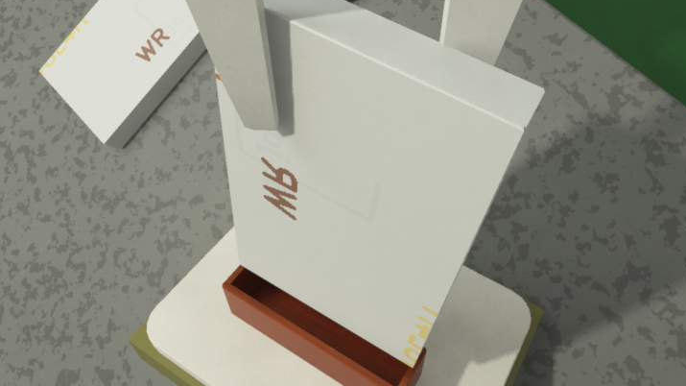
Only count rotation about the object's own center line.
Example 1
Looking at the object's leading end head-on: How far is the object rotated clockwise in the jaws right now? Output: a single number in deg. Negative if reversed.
-28
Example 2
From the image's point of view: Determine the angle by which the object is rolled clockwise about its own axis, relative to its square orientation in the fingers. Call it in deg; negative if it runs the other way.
28
